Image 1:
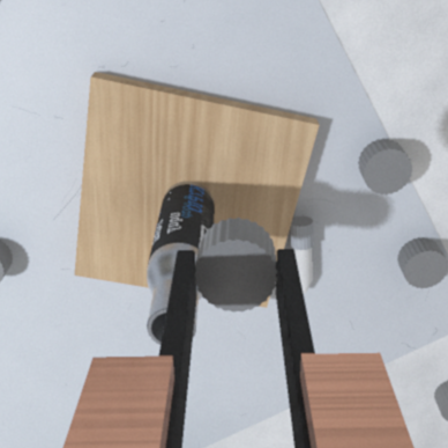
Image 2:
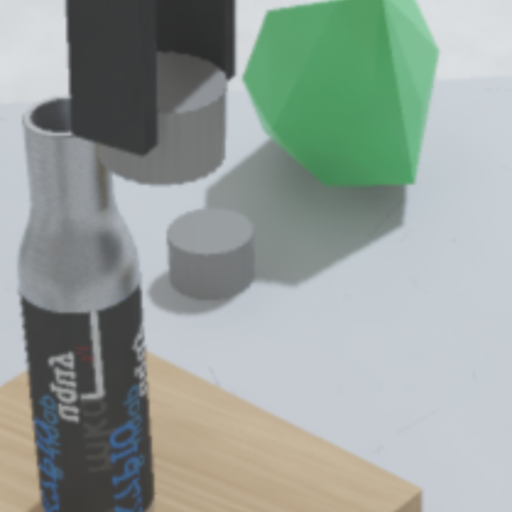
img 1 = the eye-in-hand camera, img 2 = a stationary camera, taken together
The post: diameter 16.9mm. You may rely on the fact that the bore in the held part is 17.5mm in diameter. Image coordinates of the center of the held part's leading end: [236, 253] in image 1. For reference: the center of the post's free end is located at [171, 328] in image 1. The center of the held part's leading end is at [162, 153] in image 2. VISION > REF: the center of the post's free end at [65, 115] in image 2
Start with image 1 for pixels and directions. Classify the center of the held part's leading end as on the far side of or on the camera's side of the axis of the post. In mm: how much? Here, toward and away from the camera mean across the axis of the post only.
camera's side, 38 mm
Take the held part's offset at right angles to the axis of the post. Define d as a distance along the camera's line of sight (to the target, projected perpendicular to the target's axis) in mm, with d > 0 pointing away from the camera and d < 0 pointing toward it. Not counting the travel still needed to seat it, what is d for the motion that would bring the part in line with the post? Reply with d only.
38
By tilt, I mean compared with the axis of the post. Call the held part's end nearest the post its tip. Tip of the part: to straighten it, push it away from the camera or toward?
Toward
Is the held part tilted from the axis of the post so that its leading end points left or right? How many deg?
right, 1.8 deg
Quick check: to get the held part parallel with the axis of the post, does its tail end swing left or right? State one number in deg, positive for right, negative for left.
+1.8
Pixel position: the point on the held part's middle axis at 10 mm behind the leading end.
[236, 269]
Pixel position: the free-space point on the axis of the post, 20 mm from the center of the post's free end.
[166, 367]
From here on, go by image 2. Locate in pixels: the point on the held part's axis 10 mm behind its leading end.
[162, 103]
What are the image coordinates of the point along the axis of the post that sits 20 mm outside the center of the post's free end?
[56, 21]
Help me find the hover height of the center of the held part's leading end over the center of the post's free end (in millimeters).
12 mm
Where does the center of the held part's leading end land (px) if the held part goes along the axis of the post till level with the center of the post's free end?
[165, 212]
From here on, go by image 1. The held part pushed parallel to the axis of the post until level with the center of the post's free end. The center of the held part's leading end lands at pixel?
[236, 233]
